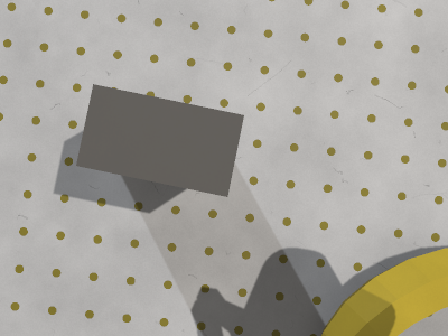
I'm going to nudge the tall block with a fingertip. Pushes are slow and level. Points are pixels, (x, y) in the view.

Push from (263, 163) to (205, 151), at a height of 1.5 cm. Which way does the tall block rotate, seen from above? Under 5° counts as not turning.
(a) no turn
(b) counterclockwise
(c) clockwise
a
